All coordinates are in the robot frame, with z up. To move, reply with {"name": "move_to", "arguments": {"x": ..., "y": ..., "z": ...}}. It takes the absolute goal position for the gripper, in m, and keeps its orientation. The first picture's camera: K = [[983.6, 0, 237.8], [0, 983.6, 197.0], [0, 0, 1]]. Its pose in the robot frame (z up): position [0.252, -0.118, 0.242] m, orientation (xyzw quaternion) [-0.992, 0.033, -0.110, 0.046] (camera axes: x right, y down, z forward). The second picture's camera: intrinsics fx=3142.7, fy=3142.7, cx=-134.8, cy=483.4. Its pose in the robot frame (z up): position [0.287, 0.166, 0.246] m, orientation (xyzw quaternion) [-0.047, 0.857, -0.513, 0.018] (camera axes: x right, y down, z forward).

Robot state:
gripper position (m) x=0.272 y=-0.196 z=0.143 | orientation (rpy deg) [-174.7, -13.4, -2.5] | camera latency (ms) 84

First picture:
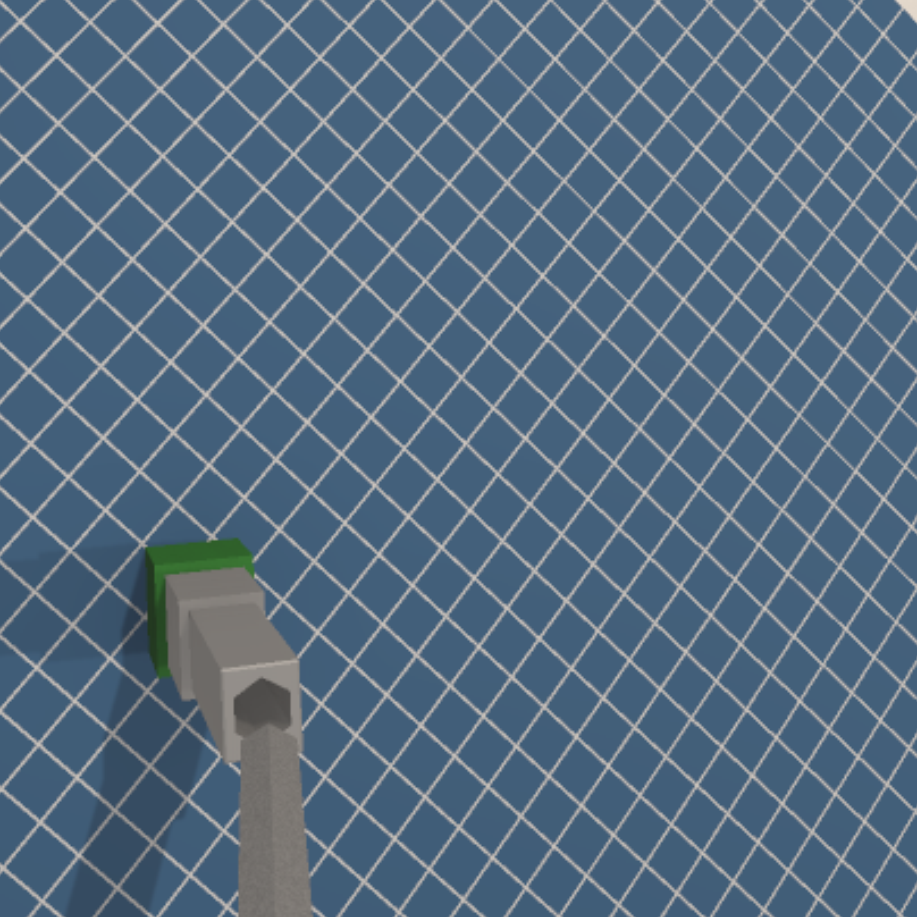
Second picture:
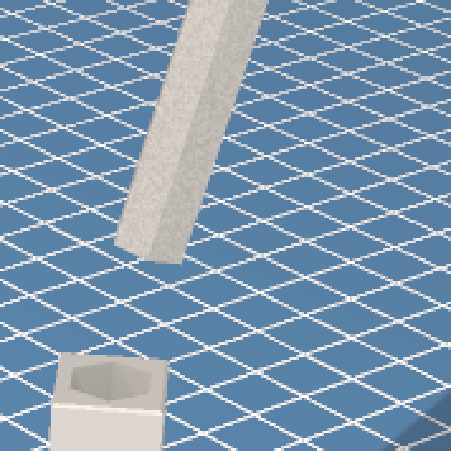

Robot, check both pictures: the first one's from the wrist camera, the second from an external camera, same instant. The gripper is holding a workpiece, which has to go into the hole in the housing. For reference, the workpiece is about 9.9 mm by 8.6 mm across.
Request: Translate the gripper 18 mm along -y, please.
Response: {"name": "move_to", "arguments": {"x": 0.272, "y": -0.214, "z": 0.143}}
